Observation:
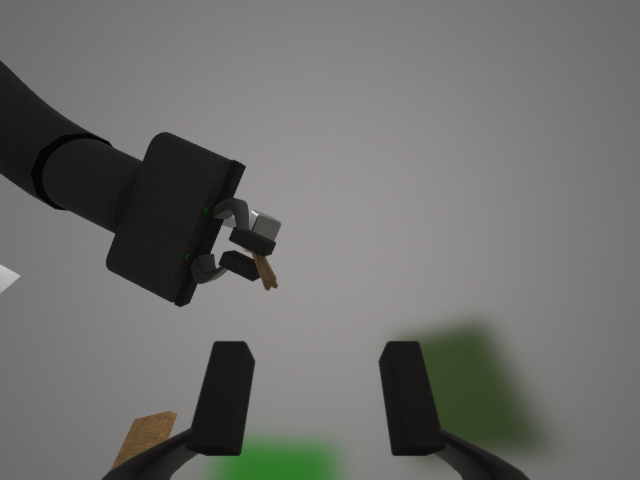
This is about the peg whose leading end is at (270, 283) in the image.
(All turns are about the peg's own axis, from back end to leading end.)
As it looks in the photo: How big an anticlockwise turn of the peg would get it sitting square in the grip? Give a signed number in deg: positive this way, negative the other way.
+10

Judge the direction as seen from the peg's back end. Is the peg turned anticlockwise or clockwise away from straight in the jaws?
Anticlockwise
